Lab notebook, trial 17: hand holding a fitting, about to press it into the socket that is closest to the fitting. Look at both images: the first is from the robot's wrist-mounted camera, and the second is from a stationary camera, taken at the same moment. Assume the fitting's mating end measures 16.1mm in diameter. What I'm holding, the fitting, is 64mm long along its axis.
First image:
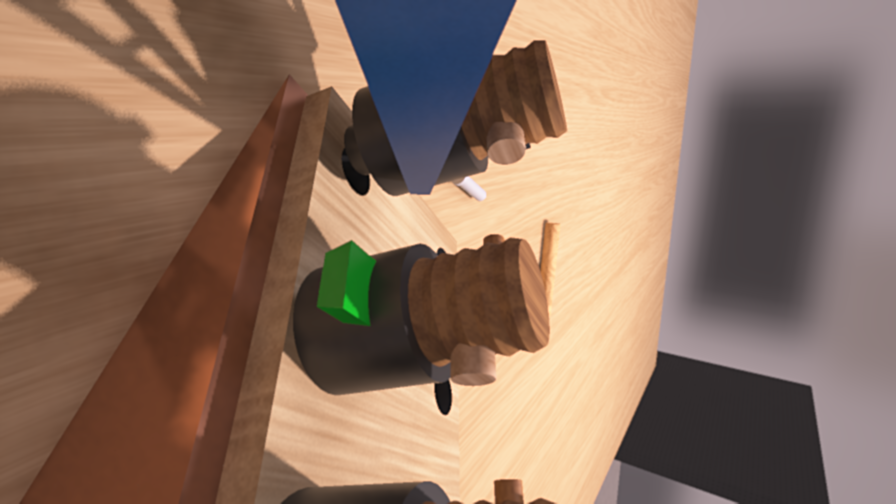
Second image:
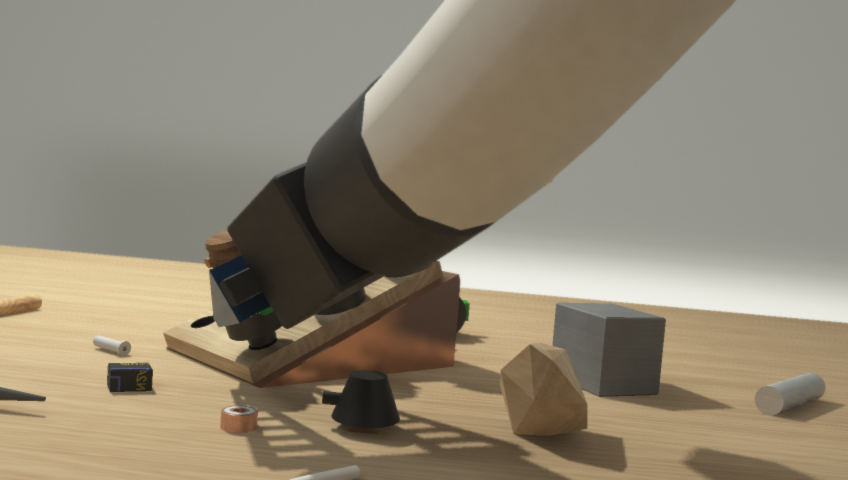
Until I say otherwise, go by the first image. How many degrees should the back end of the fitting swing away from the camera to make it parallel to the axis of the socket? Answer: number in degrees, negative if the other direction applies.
-1
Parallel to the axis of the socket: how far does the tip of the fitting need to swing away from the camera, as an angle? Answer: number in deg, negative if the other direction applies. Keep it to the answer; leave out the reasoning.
1
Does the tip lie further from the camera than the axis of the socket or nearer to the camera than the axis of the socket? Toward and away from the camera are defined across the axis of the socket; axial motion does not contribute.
nearer
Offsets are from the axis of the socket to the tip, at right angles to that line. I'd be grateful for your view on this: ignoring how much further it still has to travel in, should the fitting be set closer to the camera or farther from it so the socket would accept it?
farther
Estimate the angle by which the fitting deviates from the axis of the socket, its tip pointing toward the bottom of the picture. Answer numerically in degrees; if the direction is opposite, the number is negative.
-1
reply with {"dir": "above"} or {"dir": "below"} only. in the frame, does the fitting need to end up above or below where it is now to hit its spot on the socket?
{"dir": "below"}
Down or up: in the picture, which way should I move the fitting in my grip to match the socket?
down
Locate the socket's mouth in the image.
(356, 170)
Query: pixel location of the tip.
(357, 150)
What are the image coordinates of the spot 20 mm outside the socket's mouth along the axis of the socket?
(410, 153)
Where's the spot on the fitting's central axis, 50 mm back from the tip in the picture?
(508, 102)
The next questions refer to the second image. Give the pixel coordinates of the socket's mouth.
(262, 342)
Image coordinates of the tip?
(263, 340)
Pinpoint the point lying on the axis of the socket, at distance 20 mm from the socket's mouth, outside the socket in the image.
(253, 311)
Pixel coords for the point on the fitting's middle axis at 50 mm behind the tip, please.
(236, 259)
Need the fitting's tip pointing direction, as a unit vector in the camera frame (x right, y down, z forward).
[0.24, 0.92, 0.31]
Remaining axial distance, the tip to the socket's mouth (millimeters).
3.9 mm
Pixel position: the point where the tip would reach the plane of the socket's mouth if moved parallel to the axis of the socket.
(265, 346)
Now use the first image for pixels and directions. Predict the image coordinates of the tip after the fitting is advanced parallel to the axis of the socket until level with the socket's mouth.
(347, 154)
